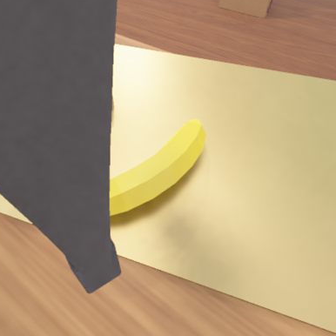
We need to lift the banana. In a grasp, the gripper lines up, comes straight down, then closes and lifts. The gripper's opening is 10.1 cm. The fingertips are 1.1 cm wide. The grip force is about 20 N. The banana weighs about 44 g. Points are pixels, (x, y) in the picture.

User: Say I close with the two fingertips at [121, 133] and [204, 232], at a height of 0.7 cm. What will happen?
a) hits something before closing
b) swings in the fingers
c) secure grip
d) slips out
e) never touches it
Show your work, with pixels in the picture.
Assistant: Way in: clear.
The fingers overlap it by 1.6 cm from their tips.
Width at the pads: 2.8 cm
Once gripped, the pads press on it about 10° from head-on.
Weight: about 44 g
Center of mass: [155, 168], 0.5 cm horizontally from the middle of where it's gripped
The pads can hold that.
Answer: c
